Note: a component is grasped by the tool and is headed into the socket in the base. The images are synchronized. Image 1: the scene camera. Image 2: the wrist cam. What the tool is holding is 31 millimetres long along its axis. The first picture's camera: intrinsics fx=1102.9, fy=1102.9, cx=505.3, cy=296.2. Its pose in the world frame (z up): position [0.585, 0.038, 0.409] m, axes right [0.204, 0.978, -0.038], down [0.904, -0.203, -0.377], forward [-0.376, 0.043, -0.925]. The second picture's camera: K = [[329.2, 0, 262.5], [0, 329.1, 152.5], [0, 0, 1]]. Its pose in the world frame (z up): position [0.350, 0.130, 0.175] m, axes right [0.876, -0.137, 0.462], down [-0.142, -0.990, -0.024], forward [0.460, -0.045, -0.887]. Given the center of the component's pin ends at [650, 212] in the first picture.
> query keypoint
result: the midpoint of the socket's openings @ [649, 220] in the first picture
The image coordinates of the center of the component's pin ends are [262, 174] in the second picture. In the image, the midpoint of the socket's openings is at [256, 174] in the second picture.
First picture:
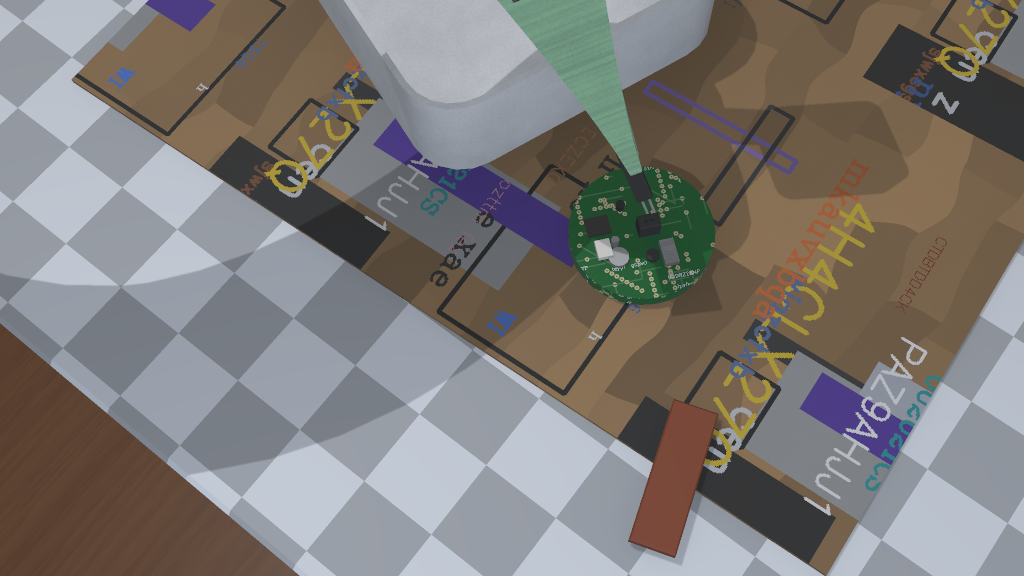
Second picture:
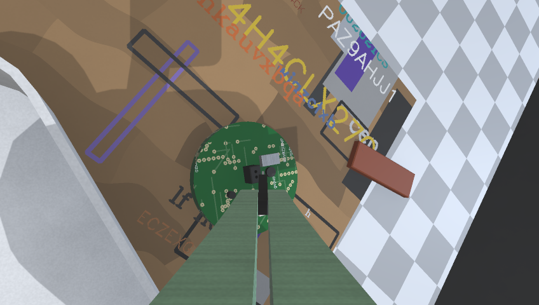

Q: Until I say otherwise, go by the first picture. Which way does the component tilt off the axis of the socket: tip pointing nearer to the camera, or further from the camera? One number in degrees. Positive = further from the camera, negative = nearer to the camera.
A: -21
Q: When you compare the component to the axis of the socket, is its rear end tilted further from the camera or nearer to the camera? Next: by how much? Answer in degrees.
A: Further, 21°
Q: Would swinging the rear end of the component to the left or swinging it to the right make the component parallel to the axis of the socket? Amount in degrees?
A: Right, 26°
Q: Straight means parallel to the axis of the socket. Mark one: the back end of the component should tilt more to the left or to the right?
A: right
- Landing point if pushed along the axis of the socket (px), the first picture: [649, 220]
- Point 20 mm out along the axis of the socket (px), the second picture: [277, 176]
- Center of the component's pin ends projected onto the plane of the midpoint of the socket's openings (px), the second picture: [256, 174]
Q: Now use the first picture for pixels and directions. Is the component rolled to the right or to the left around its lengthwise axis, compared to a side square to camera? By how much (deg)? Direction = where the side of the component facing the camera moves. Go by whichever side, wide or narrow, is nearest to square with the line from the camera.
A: Unclear from this view: probably between 30° left and 2° left. I'd look again from closer, or from another side.
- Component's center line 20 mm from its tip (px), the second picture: [262, 194]
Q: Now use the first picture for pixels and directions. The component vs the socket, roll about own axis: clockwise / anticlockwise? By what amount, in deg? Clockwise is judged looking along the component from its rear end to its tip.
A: Hard to tell from this view: probably between 14° clockwise and 14° anticlockwise. I'd look again from closer, or from another side.
